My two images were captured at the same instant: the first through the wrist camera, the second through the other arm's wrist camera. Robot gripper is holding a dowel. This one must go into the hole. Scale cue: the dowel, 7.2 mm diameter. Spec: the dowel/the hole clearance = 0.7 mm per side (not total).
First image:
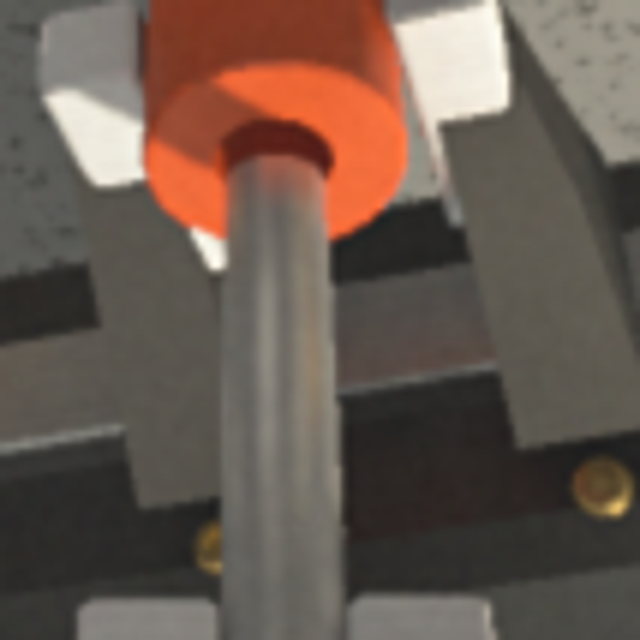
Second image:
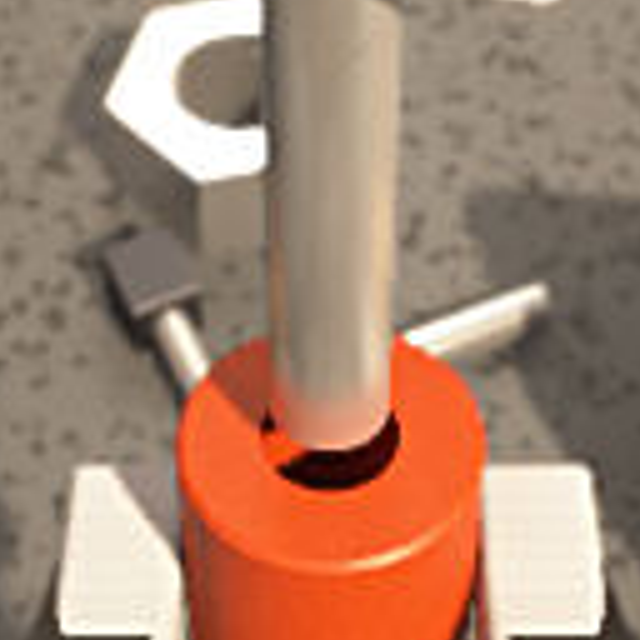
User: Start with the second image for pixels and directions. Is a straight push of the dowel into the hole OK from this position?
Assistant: Yes. It's lined up and straight, so push it straight in.
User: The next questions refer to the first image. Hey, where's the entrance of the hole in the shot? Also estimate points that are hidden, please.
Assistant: (273, 161)
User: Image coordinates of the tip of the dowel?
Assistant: (274, 190)
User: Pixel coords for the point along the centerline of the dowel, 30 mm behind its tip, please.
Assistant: (282, 563)
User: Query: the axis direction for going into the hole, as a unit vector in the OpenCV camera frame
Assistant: [0.00, -0.66, 0.75]
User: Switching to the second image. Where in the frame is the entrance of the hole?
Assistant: (329, 433)
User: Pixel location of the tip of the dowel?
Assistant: (329, 402)
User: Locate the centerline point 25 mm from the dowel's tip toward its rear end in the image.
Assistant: (329, 77)
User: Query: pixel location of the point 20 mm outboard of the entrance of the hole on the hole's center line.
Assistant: (329, 192)
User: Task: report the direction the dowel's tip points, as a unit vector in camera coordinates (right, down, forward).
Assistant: [0.00, 0.81, 0.59]
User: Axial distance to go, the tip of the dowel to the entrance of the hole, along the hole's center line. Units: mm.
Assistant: 3 mm
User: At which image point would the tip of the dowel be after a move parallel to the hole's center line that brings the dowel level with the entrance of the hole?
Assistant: (329, 433)
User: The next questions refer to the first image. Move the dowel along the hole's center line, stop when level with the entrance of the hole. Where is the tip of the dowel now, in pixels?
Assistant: (273, 161)
